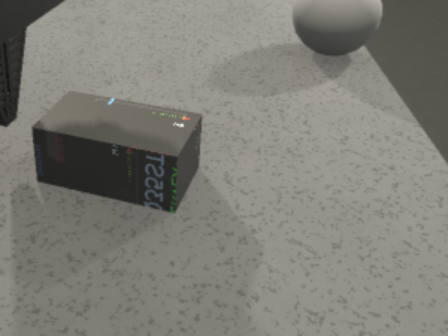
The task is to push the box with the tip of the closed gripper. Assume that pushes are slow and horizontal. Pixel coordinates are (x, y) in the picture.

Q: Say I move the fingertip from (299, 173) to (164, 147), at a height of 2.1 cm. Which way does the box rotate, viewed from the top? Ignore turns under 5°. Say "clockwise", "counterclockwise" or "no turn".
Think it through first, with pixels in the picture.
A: In the picture, it goes mostly left.
The center of mass is at (118, 148). Projected to the push's height, it's at (118, 137).
The push's line passes through the center of mass.
Pushing left, through the center of mass, slides it with almost no turn.
Answer: no turn
